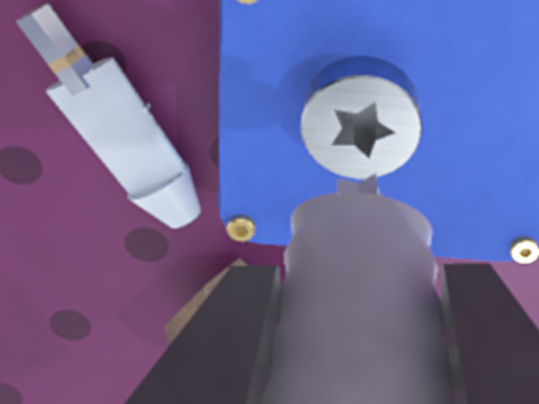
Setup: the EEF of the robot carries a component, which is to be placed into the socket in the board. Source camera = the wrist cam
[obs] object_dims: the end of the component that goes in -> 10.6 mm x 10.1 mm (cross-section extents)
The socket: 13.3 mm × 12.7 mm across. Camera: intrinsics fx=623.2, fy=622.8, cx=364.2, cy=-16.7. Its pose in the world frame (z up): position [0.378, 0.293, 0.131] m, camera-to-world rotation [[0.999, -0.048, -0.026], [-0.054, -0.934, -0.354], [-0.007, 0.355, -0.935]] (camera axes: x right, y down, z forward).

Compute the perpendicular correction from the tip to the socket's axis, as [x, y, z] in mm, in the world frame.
[-0.3, 0.6, 0.0]

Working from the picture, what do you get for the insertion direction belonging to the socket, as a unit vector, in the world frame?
[0.00, 0.00, -1.00]

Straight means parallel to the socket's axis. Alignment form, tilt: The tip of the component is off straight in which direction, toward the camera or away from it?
The tip is off straight by 3° away from the camera.

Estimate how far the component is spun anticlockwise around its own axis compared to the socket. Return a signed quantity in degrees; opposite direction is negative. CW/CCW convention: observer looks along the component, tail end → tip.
-3

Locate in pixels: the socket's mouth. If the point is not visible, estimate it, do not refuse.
[361, 129]

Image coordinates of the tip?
[361, 197]

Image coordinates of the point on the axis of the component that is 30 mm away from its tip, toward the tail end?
[360, 351]

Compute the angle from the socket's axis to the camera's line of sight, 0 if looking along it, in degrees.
34 degrees

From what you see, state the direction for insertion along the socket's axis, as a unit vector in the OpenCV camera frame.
[0.01, -0.35, 0.93]

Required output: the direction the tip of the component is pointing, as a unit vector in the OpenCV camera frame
[0.00, -0.30, 0.95]

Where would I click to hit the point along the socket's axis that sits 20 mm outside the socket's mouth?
[359, 199]

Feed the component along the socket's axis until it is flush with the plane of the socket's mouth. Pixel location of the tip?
[362, 132]

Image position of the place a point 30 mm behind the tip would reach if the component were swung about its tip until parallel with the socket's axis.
[358, 362]
